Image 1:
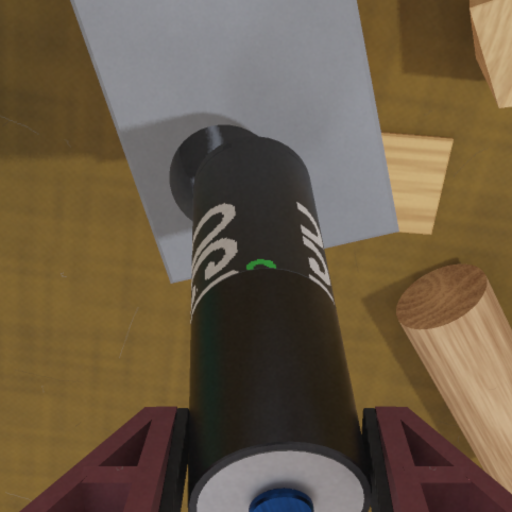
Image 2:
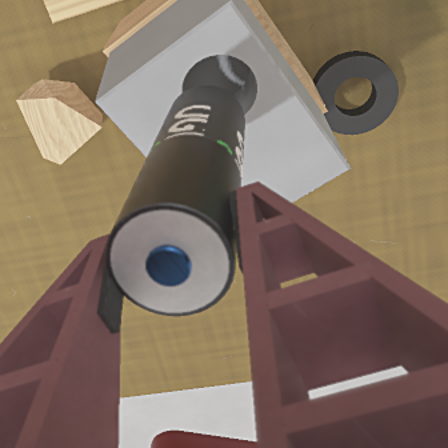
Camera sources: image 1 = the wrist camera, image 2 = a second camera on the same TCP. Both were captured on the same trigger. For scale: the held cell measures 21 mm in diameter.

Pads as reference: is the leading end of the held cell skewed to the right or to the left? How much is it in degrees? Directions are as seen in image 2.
Right, 4°
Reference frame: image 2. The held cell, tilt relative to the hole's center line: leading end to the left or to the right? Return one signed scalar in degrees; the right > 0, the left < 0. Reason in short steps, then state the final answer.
Leading end at (206, 122)
50 mm back along its center line: (184, 206)
If it were straight, that would be at (218, 236)
The difference has a component of 28.8 px to the left
At about 5.18 px/mm, that's 28.8 / 5.18 = 5.6 mm
Its tail end leans asin(5.6 / 50) = 6° that way, so its leading end points to the right
Answer: 6
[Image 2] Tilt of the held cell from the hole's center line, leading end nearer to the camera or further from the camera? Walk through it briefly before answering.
If it were straight, the held cell would be seen about 27° from end-on
It's seen about 19° from end-on
Its tail end leans 27 - 19 = 8° nearer to the camera, so its leading end points further from the camera
Answer: Further
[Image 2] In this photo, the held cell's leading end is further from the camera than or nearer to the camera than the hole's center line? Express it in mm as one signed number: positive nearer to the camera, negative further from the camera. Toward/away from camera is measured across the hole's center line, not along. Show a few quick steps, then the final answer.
Image 2: leading end at (206, 122), hole at (219, 90)
Image 1: leading end at (252, 189), hole at (225, 180)
Let g be the gap along the axis, d the offset away from image 2's camera, and s the offset to the right in image 2
s ≈ -4.7 mm
In image 2 it looks 7.7 mm out along the axis: 0.4 g + 0.91 d + 0.03 s = 7.7
In image 1 it looks 0.7 mm out along the axis: 0.34 g - 0.94 d - 0.07 s = 0.7
Solving: g = 11.2 mm, d = 3.7 mm
Answer: -3.7
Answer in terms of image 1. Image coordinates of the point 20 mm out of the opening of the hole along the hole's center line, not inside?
(219, 220)
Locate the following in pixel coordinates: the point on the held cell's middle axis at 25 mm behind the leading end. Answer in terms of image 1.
(259, 271)
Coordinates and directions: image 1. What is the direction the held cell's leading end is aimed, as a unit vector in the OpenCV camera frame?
[-0.07, -0.65, 0.76]
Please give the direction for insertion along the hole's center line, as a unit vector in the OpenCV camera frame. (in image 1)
[0.00, -0.51, 0.86]
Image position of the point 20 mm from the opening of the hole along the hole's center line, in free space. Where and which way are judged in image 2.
(224, 122)
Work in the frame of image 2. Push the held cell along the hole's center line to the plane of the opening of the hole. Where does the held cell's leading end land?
(204, 104)
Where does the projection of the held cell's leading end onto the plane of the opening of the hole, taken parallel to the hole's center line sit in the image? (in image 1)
(253, 168)
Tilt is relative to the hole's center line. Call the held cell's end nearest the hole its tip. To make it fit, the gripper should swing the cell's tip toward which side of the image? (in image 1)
Right
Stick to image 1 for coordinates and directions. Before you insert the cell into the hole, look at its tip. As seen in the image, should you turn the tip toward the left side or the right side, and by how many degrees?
The right side, 5 degrees
